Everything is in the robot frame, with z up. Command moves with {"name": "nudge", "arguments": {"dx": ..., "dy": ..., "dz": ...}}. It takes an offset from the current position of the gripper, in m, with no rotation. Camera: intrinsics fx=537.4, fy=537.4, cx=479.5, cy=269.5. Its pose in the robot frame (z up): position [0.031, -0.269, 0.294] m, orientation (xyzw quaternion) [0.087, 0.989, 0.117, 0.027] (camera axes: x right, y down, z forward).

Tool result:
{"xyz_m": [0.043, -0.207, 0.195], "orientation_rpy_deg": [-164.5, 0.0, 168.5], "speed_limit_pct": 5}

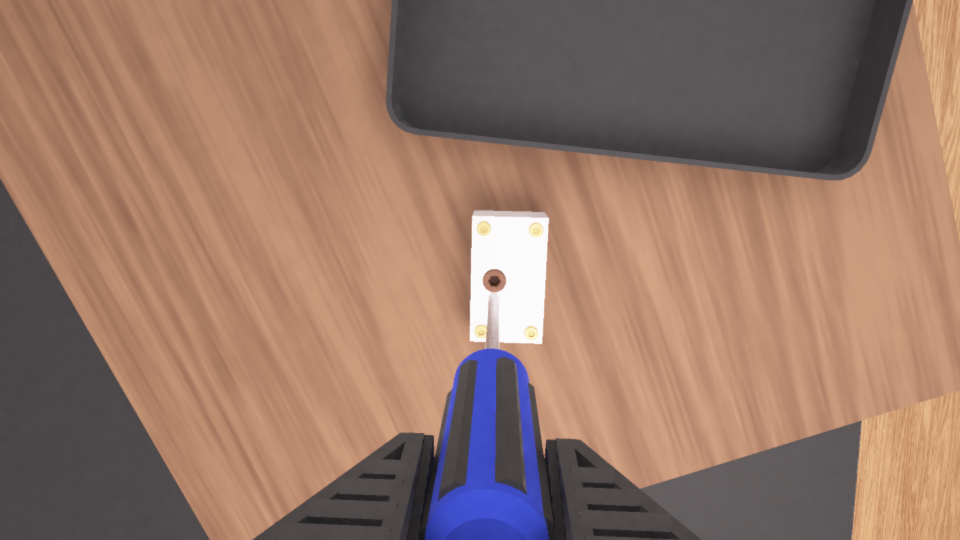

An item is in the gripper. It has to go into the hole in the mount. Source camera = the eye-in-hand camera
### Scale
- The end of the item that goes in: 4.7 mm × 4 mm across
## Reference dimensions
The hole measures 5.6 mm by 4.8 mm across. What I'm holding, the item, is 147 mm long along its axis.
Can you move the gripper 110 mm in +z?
{"name": "nudge", "arguments": {"dx": 0.000, "dy": 0.000, "dz": 0.110}}
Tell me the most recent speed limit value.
5%
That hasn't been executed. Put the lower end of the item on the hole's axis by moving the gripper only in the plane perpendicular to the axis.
{"name": "nudge", "arguments": {"dx": 0.000, "dy": 0.000, "dz": 0.000}}
